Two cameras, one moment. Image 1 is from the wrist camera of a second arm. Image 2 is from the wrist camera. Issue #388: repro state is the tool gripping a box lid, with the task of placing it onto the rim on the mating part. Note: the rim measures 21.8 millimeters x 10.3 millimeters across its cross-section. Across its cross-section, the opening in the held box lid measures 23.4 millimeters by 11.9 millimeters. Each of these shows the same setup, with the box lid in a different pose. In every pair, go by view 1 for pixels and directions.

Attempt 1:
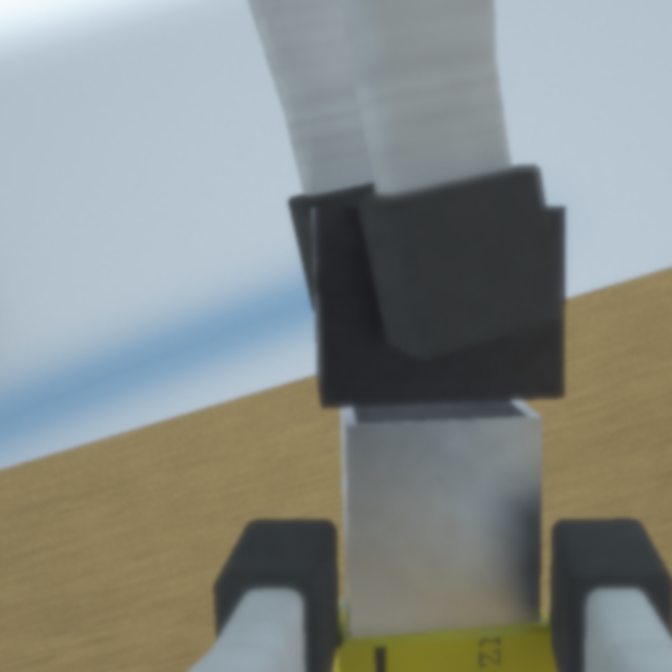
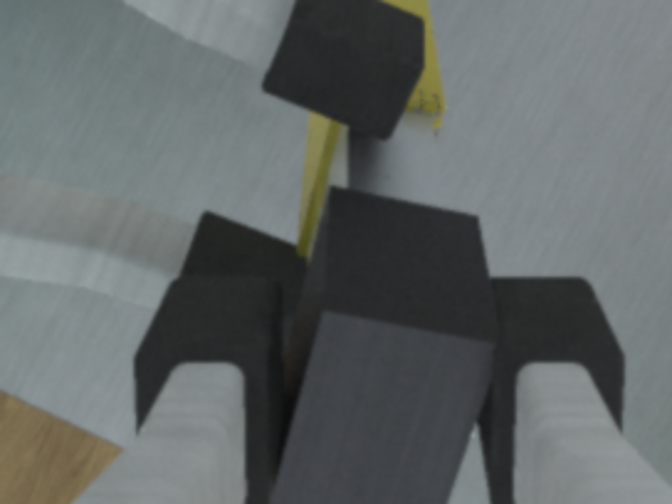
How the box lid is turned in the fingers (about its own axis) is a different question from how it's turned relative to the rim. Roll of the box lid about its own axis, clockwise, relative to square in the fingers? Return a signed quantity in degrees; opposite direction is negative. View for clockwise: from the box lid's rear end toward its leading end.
14
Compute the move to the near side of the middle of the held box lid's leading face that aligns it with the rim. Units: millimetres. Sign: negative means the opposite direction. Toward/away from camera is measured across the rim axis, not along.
0.0
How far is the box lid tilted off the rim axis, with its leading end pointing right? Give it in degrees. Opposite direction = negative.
0
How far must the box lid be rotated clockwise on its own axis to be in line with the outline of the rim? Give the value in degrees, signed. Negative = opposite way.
0
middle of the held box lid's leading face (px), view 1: (434, 391)
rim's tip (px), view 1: (437, 411)

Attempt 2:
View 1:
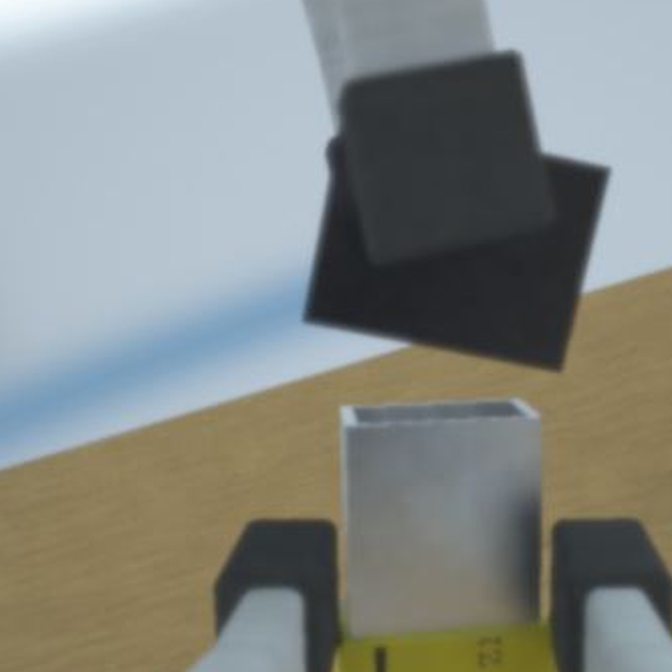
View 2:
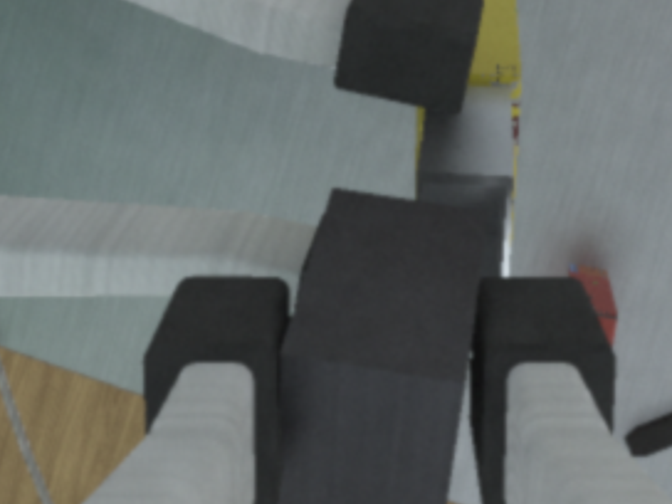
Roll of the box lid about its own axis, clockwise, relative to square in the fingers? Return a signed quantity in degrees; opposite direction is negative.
3
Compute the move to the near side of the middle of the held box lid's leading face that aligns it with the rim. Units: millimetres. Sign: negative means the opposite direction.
-6.2
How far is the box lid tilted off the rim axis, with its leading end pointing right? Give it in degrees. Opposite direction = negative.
-13
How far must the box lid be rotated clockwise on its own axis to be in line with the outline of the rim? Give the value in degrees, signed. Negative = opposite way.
-4
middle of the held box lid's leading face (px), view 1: (428, 335)
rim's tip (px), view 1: (437, 411)

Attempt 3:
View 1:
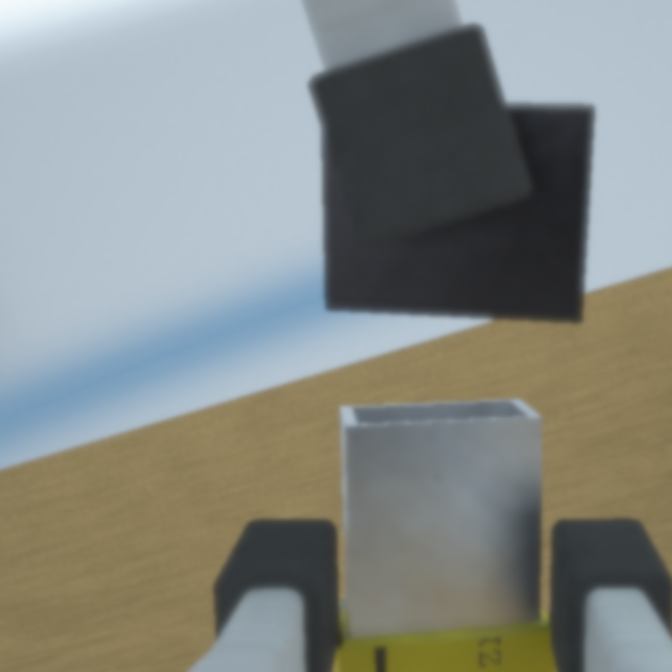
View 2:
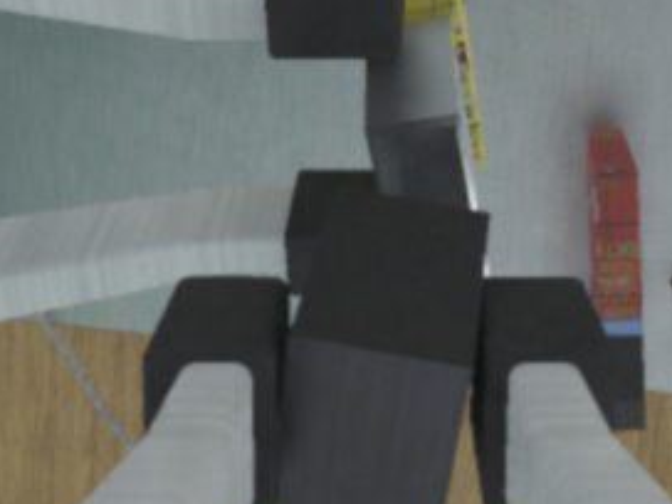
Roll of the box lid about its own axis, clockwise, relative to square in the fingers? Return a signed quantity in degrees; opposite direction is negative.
6
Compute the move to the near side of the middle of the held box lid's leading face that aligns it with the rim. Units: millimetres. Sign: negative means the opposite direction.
-3.6
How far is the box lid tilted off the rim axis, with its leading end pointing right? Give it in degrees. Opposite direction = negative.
-1
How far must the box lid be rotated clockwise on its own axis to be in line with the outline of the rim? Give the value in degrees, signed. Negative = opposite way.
-17
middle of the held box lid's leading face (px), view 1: (460, 300)
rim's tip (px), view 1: (437, 411)

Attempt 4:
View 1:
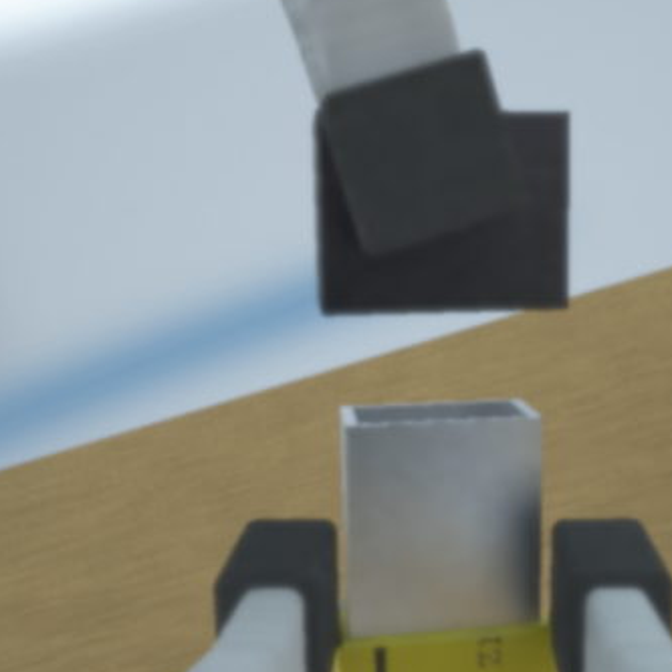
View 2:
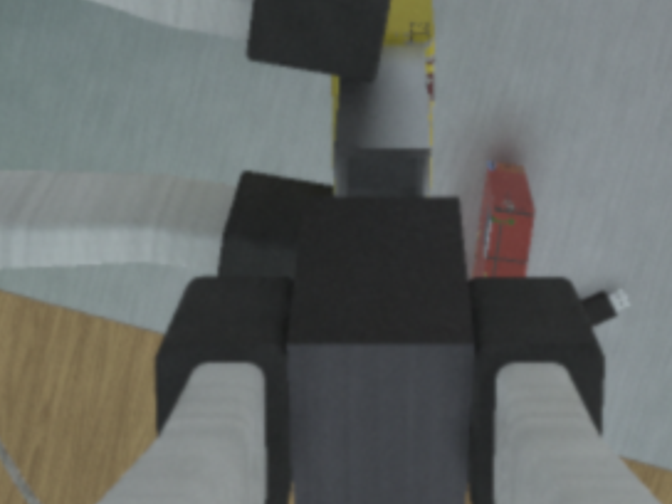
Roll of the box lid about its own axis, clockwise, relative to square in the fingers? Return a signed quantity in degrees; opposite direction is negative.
0
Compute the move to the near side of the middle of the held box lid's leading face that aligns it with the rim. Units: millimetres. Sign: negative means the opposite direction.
0.0
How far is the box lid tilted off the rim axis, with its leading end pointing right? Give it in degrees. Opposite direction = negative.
0
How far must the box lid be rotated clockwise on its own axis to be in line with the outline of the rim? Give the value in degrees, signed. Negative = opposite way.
0
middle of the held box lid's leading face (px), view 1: (436, 306)
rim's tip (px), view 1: (437, 411)

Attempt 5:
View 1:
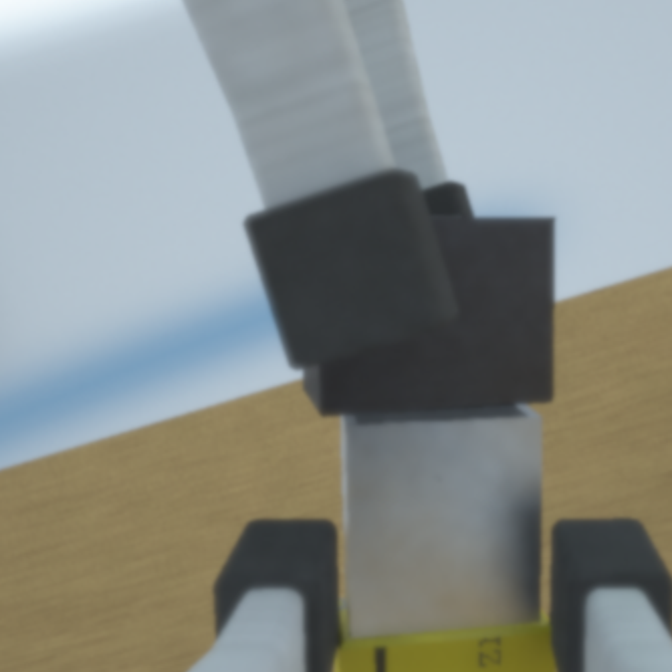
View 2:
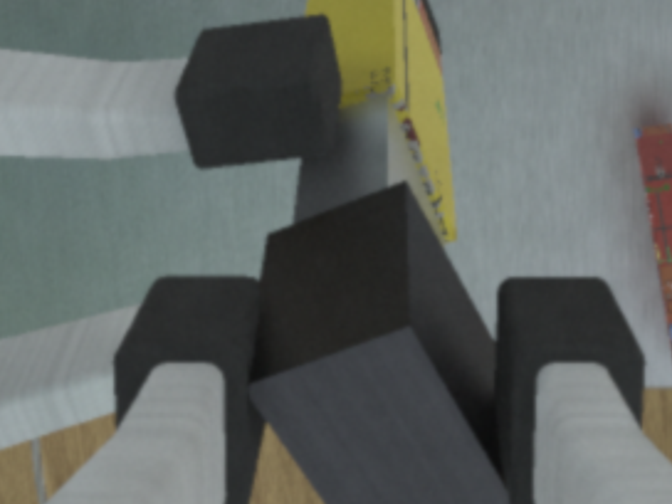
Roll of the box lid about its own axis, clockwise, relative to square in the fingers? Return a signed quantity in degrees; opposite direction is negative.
-25
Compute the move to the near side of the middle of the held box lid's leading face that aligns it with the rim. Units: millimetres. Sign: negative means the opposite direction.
2.2
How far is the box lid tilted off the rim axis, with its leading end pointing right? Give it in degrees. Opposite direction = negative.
0
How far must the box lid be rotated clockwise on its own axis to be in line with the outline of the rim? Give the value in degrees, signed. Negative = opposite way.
6
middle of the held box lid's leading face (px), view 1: (424, 397)
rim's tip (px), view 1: (437, 411)
